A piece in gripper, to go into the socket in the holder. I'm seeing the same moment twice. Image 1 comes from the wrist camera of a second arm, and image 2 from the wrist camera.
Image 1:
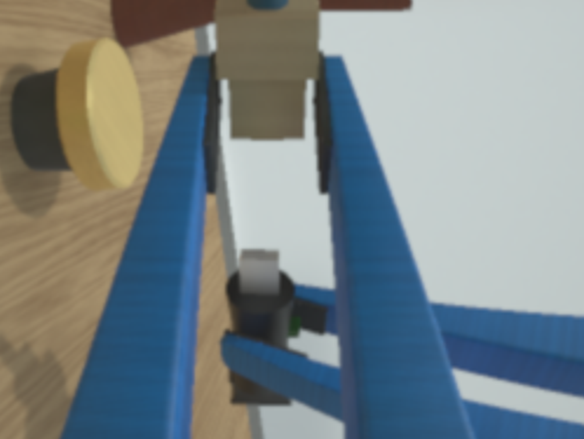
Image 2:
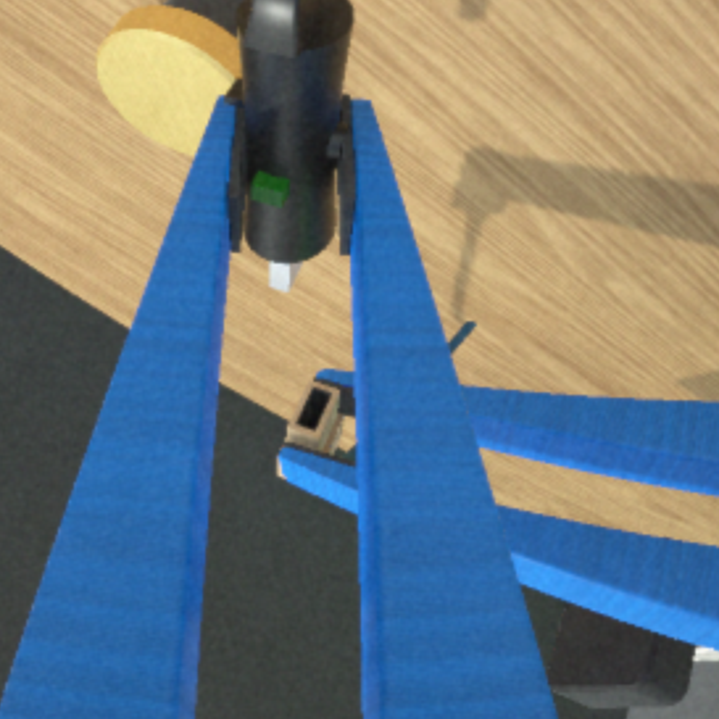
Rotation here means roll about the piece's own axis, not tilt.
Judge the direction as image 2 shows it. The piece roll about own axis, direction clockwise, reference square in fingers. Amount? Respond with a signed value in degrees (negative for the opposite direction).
19.2

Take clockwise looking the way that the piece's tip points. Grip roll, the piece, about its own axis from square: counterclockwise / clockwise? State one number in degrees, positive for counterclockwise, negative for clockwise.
-19.2
